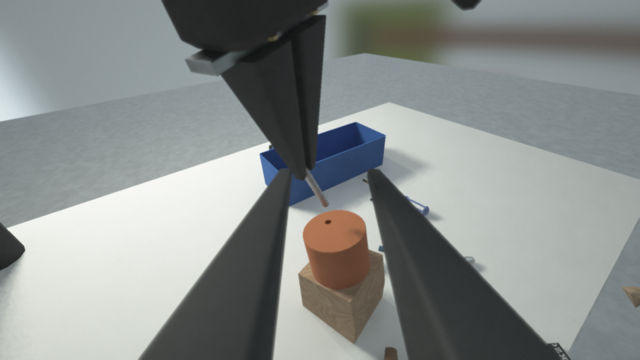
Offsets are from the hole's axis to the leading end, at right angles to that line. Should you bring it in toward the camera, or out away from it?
Out away from it

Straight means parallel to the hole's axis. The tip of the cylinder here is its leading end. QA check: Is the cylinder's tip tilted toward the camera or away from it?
The tip is tilted 13° away from the camera.

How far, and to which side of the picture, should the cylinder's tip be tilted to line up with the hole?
15° to the left

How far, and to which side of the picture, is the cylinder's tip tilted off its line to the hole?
15° to the right

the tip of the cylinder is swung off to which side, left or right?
right
